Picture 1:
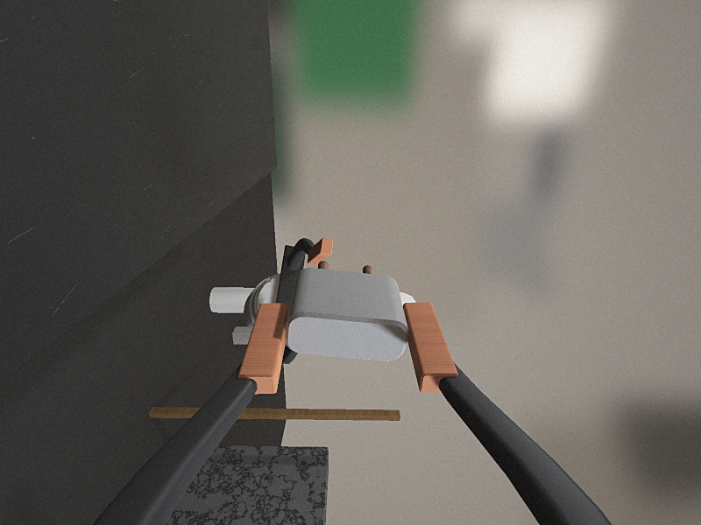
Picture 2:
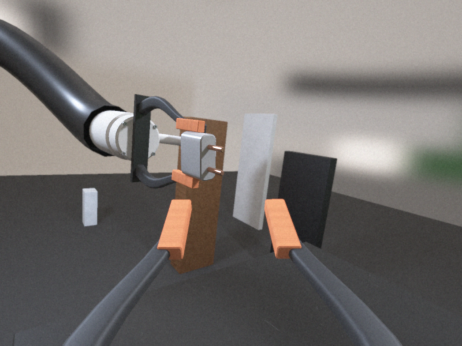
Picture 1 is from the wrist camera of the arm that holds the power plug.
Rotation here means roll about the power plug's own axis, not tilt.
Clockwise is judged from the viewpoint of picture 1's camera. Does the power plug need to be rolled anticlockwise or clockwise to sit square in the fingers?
Anticlockwise
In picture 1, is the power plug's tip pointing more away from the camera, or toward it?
Away
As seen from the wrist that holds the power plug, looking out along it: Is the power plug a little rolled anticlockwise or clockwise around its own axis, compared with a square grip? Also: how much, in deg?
Clockwise, 7°
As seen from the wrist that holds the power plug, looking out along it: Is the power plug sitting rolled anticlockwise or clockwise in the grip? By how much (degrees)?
Clockwise, 7°
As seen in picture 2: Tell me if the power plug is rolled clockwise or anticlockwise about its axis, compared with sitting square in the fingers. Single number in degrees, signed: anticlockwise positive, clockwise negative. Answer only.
7
